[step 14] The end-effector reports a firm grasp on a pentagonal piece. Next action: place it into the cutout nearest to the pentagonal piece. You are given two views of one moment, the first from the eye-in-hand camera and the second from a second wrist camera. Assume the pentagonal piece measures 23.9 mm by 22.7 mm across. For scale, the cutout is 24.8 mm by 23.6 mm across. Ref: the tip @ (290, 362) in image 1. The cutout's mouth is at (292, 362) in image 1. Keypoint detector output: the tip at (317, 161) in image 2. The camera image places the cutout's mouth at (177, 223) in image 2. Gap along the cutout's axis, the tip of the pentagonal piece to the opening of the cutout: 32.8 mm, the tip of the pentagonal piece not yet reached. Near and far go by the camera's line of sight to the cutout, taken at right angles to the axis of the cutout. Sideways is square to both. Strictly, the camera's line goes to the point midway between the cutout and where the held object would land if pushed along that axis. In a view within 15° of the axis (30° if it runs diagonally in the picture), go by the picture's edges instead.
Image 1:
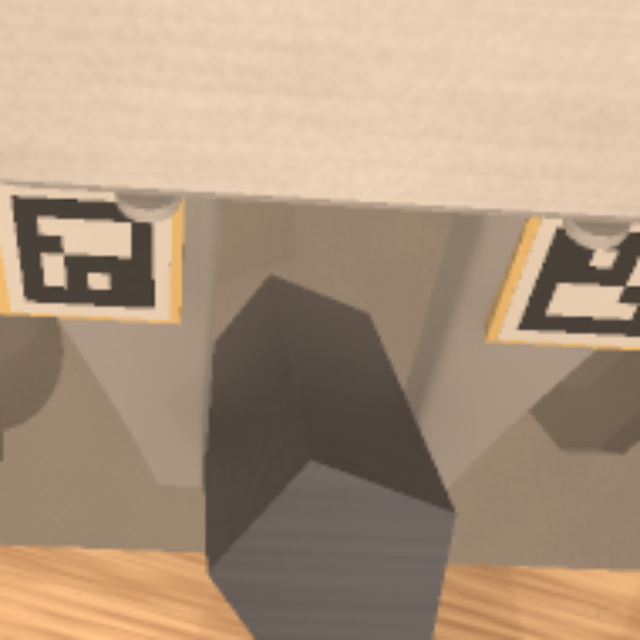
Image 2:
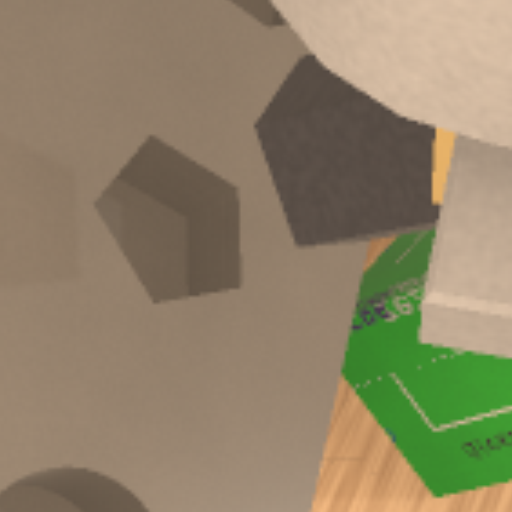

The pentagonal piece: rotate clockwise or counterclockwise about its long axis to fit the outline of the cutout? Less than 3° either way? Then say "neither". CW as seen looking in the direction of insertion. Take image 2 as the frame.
neither
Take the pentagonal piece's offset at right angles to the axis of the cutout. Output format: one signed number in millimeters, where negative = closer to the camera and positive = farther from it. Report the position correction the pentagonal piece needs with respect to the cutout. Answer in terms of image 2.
2.1
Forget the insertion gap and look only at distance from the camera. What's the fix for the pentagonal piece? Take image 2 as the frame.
Move it away from the camera.
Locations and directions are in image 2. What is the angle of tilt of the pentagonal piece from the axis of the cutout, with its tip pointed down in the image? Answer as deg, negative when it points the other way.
-14
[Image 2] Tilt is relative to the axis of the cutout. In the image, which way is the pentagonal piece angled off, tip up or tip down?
Tip up
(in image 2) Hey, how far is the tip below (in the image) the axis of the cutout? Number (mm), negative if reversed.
1.8
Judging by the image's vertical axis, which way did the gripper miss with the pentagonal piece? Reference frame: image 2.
Down
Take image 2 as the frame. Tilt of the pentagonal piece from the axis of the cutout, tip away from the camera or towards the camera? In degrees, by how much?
Towards, 12°
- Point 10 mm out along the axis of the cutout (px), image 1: (297, 362)
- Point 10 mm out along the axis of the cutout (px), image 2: (217, 200)
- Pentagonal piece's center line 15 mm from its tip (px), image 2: (423, 137)
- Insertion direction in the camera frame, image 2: [-0.68, 0.21, 0.70]
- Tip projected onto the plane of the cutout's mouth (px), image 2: (173, 240)
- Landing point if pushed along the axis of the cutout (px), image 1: (276, 362)
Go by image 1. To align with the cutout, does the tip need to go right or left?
Right
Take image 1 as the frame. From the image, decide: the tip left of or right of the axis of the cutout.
Left
